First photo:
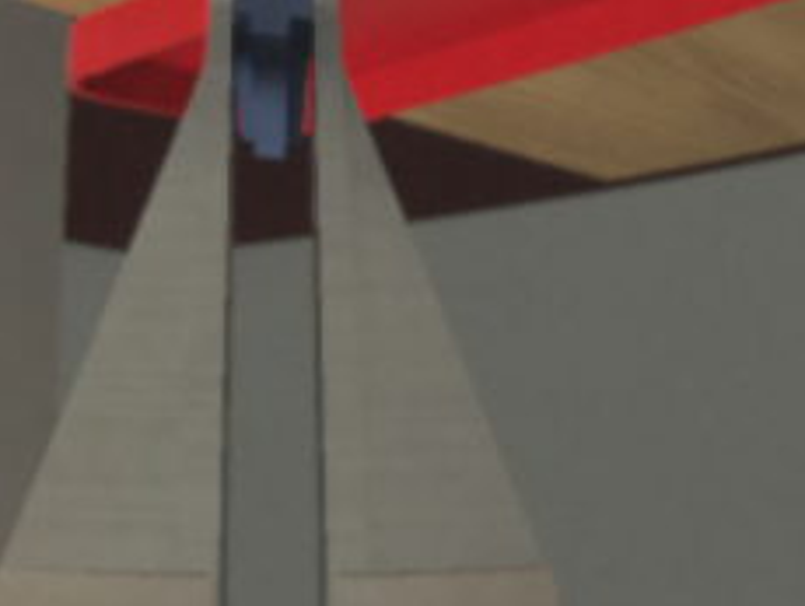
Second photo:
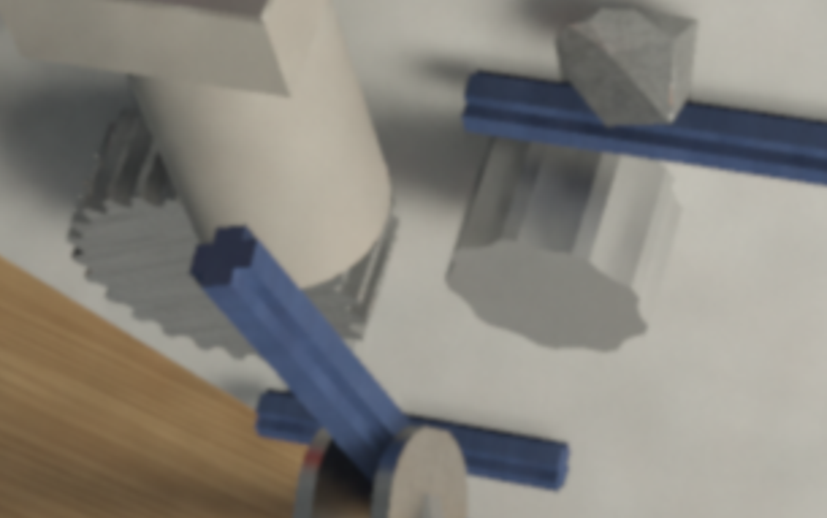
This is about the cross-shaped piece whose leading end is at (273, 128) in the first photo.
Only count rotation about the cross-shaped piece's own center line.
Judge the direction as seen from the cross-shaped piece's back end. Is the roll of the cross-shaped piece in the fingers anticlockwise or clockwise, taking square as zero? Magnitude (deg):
clockwise, 6 degrees
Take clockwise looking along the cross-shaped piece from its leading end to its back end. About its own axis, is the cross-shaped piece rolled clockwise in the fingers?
no
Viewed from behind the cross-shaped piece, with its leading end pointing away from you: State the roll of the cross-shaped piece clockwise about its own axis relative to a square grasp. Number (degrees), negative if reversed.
6
